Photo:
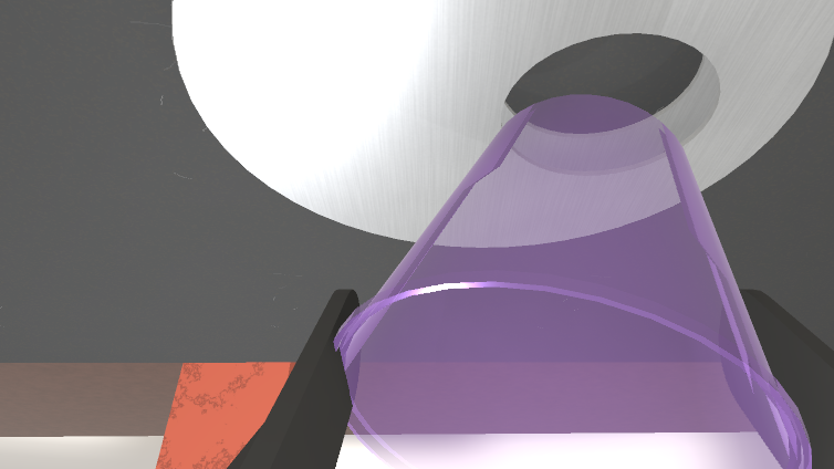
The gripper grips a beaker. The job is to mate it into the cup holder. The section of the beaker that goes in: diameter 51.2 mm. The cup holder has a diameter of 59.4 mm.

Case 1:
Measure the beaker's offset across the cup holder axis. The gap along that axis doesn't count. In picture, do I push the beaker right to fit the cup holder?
Yes

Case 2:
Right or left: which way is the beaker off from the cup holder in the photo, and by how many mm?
Left, 9.0 mm

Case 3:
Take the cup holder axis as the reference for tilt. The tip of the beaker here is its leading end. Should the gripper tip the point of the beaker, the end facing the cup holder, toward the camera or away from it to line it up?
Toward the camera

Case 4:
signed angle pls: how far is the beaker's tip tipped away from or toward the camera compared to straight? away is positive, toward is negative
+20°

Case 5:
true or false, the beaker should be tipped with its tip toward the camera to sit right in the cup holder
true

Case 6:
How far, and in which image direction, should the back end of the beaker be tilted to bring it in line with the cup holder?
10° to the right

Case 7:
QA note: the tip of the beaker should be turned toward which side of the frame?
Left

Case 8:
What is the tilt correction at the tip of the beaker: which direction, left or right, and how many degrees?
Left, 10°
